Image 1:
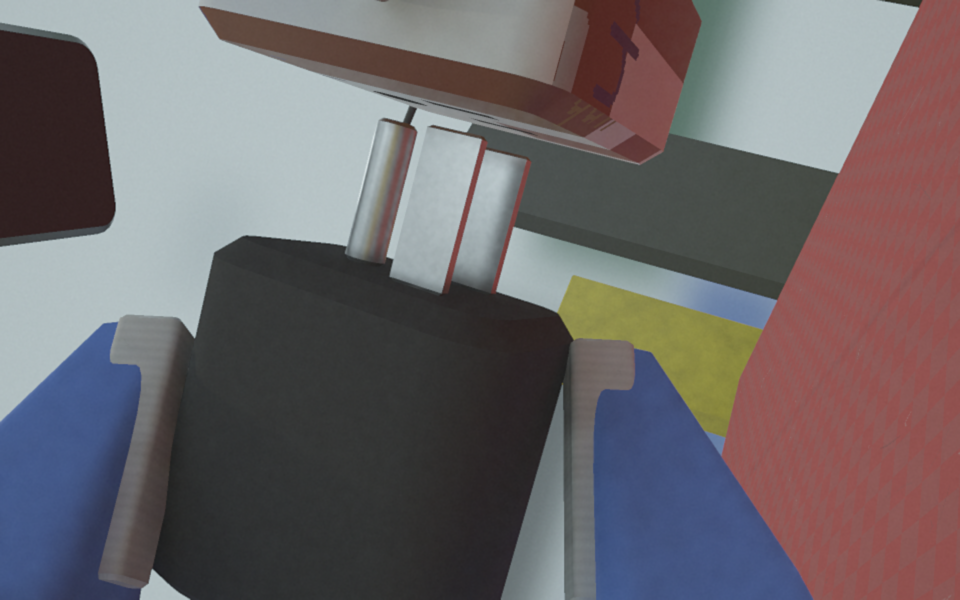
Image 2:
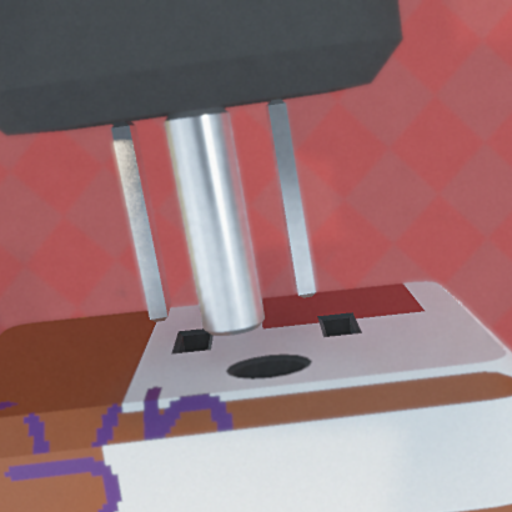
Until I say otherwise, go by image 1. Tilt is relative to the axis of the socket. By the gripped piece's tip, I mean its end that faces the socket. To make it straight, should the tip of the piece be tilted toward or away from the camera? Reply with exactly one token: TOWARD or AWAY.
TOWARD
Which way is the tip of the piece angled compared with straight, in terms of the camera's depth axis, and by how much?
Away from the camera, 3°
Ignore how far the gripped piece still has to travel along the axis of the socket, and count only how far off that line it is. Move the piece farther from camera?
Yes
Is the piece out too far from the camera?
No
